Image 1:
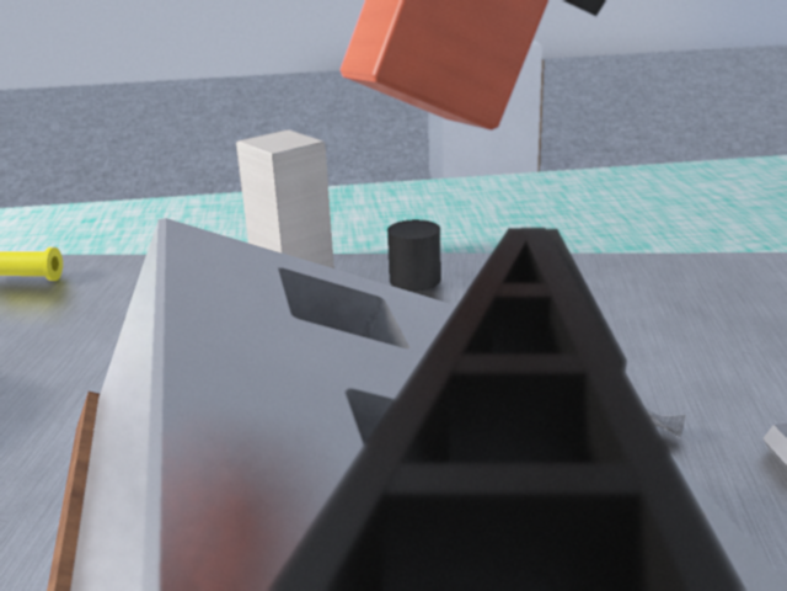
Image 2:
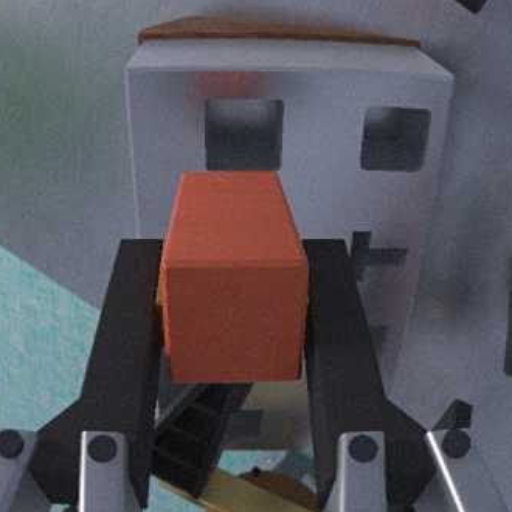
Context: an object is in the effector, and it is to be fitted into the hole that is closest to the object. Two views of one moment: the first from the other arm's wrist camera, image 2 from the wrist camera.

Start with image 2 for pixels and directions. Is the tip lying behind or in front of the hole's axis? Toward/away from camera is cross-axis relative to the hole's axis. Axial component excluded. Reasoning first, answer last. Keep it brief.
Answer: Image 2: tip at [230, 216], hole at [243, 136]
Image 1: tip at [414, 102], hole at [341, 306]
Let g be the gap along the axis, d the offset away from image 2's camera, and s the offset to the right in image 2
s ≈ -4.4 mm
In image 2 it looks 20.3 mm out along the axis: 0.35 g + 0.94 d + 0.03 s = 20.3
In image 1 it looks 38.4 mm out along the axis: 0.94 g - 0.32 d + 0.12 s = 38.4
Solving: g = 43.3 mm, d = 5.6 mm
=> Behind
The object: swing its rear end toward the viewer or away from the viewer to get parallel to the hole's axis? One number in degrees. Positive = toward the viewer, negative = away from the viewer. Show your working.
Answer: Tip at [230, 216]
50 mm back along its center line: [234, 311]
If it were straight, that would be at [229, 346]
The difference has a component of 32.7 px toward the viewer
At about 4.27 px/mm, that's 32.7 / 4.27 = 7.7 mm
Its rear end leans asin(7.7 / 50) = 9° that way, so its tip points away from the viewer
=> -9
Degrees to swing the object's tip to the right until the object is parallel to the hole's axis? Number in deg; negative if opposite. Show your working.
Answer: Tip at [230, 216]
50 mm back along its center line: [234, 311]
If it were straight, that would be at [229, 346]
The difference has a component of 6.0 px to the right
At about 5.56 px/mm, that's 6.0 / 5.56 = 1.1 mm
Its rear end leans asin(1.1 / 50) = 1° that way, so its tip points to the left
=> 1
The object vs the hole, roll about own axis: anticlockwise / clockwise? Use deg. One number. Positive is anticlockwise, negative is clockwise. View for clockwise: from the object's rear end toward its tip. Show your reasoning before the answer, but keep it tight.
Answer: Across its tip, its midline runs from [186, 216] to [273, 216]
Matched to the hole, that would run from [186, 216] to [273, 216]
So it's rolled about 0°
=> 0
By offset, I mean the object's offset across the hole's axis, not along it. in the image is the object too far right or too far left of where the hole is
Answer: too far left
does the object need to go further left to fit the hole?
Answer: no
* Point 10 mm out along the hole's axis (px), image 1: [360, 262]
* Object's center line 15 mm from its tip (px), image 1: [445, 20]
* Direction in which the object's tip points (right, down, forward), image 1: [-0.36, 0.92, 0.16]
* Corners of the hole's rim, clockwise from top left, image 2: [204, 98], [284, 99], [281, 171], [205, 171]
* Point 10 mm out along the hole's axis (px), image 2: [244, 147]
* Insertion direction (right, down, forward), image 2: [0.00, -0.55, 0.84]
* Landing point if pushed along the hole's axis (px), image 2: [230, 152]
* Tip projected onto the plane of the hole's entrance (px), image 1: [327, 313]
